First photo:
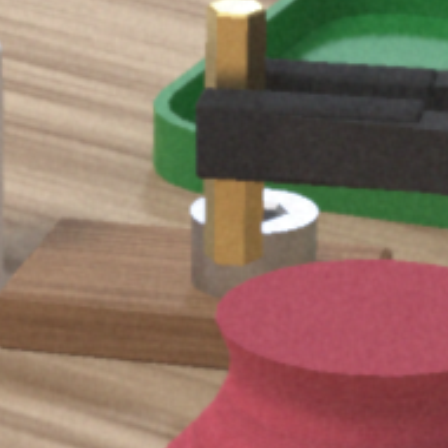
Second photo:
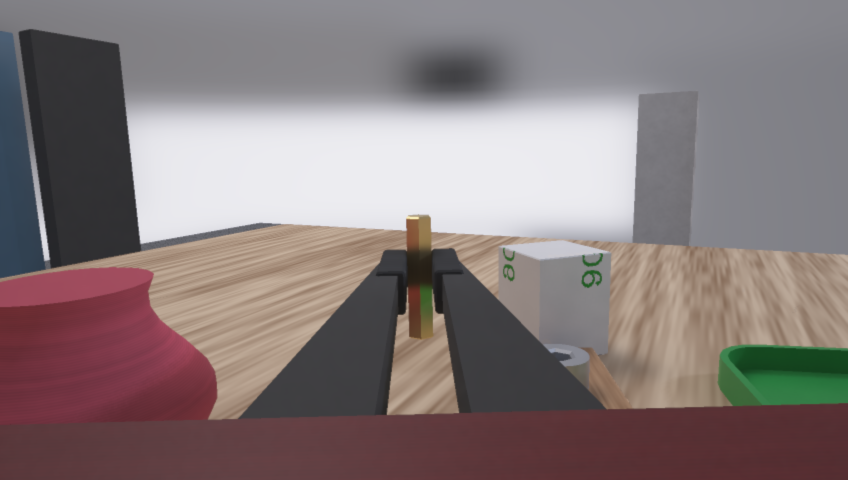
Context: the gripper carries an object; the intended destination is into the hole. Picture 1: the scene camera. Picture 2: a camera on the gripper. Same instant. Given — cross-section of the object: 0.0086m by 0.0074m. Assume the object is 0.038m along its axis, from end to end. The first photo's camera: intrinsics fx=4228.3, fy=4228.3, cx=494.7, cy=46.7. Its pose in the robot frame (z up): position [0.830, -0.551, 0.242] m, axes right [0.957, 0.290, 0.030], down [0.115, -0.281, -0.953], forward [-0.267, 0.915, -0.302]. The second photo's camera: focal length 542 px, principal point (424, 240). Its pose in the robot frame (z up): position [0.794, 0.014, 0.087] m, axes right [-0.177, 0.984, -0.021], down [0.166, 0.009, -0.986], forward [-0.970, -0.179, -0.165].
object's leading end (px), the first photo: (233, 257)
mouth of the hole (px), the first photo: (254, 210)
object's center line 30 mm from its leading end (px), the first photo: (235, 58)
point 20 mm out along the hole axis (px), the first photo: (255, 87)
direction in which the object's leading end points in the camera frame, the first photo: [-0.03, 0.95, 0.30]
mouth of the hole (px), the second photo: (558, 354)
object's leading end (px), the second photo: (421, 335)
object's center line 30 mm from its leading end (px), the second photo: (419, 240)
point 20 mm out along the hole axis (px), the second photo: (559, 294)
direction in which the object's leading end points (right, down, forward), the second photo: [0.02, 0.99, 0.16]
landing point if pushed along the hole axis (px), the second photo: (421, 362)
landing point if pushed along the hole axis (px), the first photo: (232, 314)

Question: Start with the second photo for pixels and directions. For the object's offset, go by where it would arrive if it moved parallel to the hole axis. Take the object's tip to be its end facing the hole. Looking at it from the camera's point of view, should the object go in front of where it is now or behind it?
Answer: behind

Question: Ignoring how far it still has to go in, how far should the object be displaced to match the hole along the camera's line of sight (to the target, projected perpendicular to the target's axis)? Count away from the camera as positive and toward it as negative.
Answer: +9.6 mm
